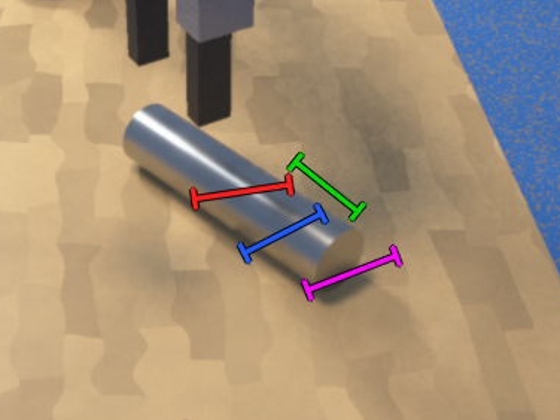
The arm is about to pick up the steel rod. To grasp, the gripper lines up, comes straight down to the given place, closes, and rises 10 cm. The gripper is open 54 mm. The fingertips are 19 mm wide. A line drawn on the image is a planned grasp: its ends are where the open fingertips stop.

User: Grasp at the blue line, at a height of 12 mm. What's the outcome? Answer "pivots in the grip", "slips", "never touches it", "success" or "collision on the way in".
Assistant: pivots in the grip
